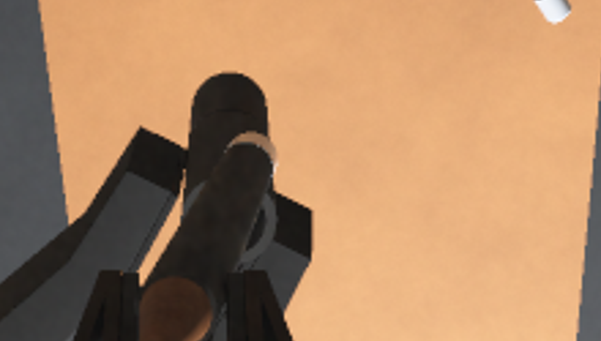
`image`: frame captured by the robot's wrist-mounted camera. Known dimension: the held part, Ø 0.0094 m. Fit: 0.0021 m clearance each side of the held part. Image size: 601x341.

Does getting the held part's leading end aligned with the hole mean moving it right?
No
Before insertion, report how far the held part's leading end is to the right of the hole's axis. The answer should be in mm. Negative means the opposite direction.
4.3
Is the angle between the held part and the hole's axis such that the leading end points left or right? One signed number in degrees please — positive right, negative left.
5
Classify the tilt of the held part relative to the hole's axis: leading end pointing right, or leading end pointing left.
Right
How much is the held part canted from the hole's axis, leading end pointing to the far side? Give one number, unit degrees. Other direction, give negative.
8
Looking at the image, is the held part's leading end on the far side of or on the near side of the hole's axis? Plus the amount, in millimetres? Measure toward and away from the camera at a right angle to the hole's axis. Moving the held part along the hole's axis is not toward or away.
Near side, 12.2 mm
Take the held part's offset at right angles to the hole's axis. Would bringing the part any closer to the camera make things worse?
Yes
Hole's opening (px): (228, 220)
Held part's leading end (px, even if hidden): (251, 157)
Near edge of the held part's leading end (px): (251, 137)
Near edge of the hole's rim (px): (227, 185)
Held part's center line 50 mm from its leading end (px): (222, 217)
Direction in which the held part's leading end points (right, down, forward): [0.13, -0.27, 0.95]
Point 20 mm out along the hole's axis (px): (228, 261)
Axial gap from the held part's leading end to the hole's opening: 0.8 mm
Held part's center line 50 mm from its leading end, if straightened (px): (256, 262)
